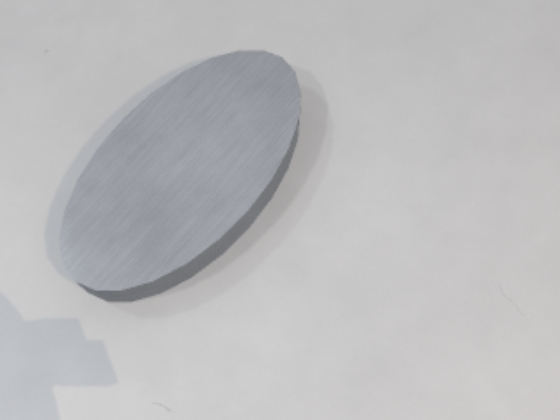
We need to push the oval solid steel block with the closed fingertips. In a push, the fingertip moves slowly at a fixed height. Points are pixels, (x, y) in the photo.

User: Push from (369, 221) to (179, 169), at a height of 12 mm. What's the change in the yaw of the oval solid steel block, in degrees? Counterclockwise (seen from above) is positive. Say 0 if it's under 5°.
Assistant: 0
